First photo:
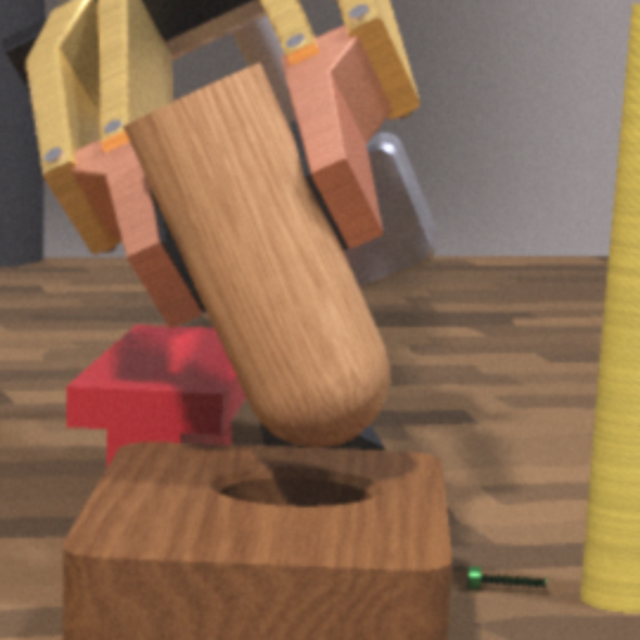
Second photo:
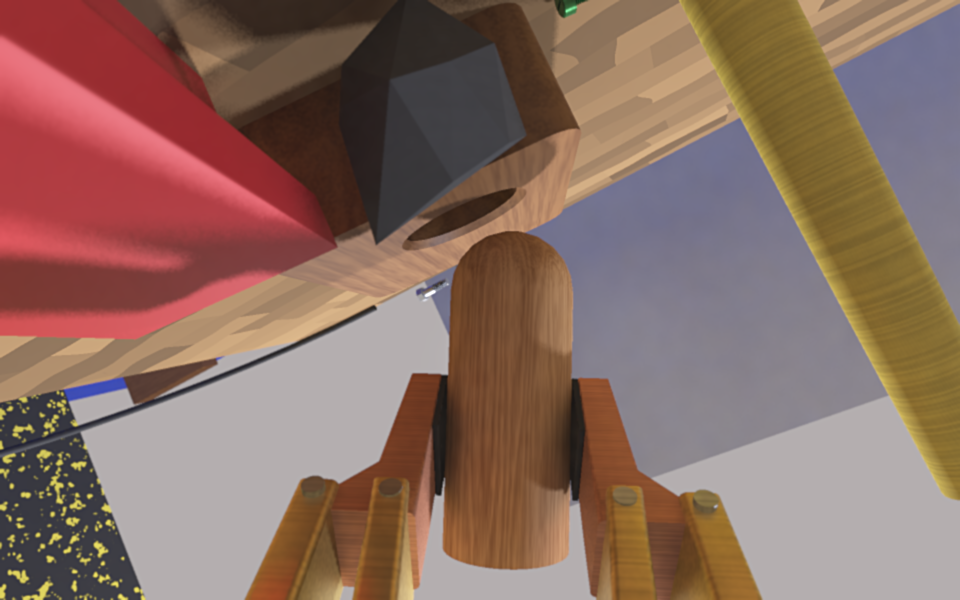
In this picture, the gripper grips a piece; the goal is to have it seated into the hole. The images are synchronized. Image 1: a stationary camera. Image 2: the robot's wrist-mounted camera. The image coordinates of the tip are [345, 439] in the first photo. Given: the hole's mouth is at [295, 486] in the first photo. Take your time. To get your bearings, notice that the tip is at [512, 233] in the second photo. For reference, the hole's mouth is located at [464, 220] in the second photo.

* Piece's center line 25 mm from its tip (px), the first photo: [298, 333]
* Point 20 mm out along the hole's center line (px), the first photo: [298, 394]
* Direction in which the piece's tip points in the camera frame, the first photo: [0.41, 0.89, 0.19]
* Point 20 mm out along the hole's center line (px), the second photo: [495, 287]
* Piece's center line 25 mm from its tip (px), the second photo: [510, 329]
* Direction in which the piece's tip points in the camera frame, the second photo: [0.03, -1.00, 0.08]
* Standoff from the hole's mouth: 9.5 mm
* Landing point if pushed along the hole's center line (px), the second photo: [497, 200]
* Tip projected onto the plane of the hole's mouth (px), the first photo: [343, 482]
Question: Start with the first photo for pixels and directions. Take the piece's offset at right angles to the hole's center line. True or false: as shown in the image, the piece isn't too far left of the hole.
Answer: True
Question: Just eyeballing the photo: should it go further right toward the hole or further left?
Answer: It should go further left.
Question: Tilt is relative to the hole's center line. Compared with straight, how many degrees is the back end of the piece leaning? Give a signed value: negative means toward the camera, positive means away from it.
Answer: +2°
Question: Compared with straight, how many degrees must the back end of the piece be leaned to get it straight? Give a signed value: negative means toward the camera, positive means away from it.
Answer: -2°
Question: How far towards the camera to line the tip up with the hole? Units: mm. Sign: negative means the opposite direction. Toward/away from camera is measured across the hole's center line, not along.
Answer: 5.0
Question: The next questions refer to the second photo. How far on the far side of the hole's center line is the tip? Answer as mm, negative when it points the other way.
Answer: -5.2
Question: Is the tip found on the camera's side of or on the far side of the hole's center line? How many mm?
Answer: 5.2 mm to the camera's side
